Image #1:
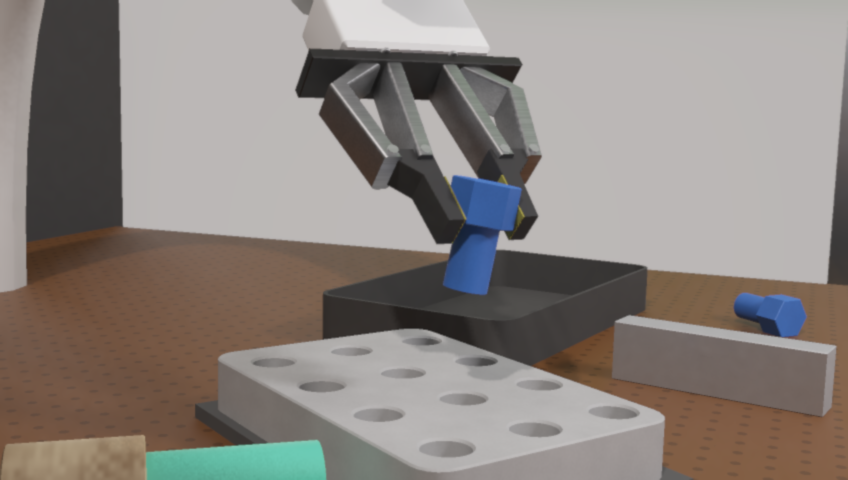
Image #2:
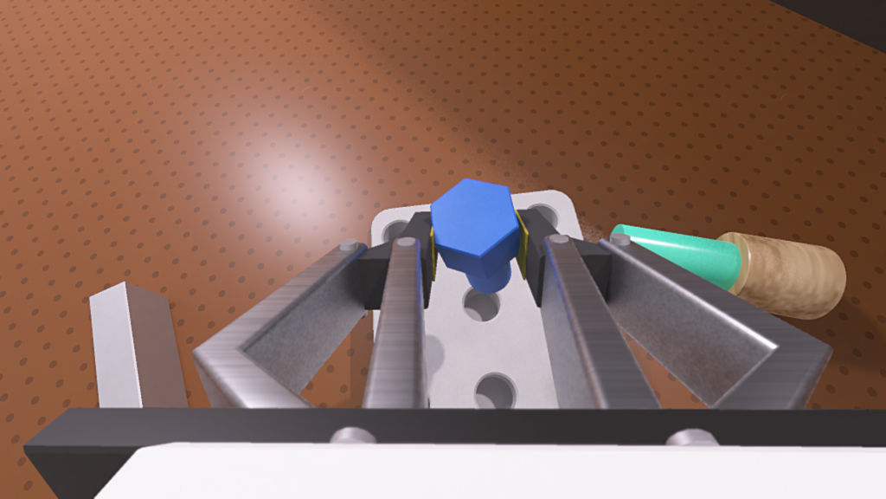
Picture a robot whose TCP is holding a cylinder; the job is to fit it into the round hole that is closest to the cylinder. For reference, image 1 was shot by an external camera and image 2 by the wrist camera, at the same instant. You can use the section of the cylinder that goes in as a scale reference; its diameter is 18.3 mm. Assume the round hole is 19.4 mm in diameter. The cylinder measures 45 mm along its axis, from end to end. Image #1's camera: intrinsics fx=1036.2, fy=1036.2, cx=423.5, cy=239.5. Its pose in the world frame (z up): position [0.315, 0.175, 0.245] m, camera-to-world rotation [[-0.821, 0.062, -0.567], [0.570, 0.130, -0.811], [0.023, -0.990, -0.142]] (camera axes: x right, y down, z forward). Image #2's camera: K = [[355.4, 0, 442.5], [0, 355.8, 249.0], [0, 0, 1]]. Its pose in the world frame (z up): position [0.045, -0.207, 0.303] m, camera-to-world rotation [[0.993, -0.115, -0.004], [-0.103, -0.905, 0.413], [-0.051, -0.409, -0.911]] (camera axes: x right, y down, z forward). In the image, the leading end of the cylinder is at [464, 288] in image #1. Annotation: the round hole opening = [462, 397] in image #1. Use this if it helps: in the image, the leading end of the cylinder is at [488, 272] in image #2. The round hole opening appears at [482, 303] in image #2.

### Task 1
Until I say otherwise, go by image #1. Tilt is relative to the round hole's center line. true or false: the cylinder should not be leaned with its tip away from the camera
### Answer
false

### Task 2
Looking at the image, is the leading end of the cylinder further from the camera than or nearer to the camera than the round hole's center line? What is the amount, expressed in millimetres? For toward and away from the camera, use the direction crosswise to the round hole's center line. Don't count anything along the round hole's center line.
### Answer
0 mm

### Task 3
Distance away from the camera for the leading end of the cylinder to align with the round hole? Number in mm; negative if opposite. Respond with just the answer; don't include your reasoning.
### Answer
0

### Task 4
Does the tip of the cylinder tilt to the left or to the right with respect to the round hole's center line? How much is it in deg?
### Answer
left, 10°

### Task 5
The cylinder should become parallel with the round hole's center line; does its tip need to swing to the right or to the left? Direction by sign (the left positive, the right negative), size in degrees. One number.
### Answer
-10

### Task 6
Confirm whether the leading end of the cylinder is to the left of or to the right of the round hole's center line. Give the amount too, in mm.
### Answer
0 mm

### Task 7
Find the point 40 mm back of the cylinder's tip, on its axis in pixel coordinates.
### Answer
[484, 193]

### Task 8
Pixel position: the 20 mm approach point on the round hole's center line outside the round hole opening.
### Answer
[464, 350]

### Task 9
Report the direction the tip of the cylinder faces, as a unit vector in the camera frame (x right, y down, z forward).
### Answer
[-0.20, 0.98, 0.10]

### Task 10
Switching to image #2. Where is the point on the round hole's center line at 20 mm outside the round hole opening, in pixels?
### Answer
[484, 291]

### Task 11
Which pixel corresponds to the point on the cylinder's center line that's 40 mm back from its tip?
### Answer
[474, 223]

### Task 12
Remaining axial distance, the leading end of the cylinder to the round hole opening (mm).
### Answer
46 mm

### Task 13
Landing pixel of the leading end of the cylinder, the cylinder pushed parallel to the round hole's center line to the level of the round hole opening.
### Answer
[483, 303]

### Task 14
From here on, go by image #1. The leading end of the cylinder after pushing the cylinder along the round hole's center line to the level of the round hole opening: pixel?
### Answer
[461, 397]

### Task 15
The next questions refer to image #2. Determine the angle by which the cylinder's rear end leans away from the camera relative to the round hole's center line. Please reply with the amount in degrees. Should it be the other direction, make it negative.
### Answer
0

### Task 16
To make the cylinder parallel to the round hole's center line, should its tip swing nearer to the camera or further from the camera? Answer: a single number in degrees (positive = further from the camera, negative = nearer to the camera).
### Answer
0
